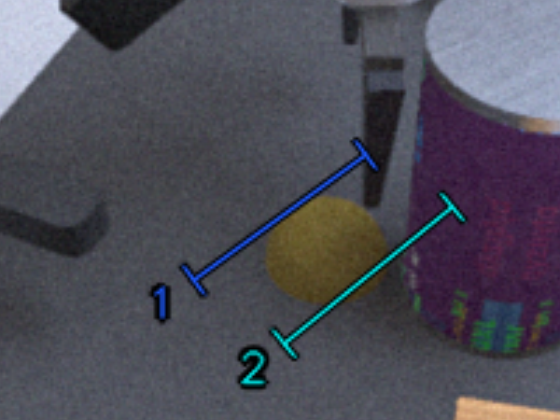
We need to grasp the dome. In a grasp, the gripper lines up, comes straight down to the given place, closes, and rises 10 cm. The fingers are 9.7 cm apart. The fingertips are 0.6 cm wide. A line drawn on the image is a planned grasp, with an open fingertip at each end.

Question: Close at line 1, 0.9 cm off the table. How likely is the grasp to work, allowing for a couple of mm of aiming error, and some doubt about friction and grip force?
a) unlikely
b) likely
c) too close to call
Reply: a
